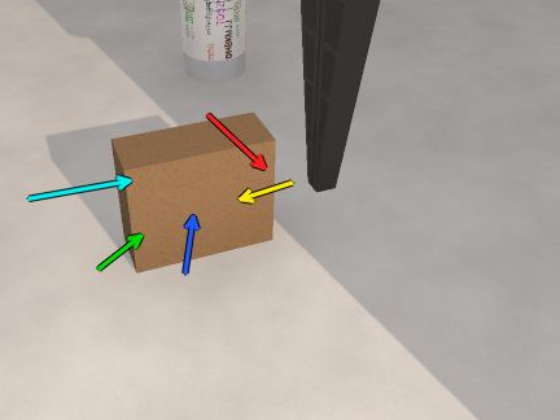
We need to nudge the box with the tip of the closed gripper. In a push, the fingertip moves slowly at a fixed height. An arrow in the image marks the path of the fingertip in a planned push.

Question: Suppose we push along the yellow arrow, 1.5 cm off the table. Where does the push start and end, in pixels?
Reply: From (291, 182) to (240, 199)

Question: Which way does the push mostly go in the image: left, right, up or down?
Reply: left

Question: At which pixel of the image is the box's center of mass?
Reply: (195, 191)

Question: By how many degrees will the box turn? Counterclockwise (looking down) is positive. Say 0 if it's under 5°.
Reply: 0
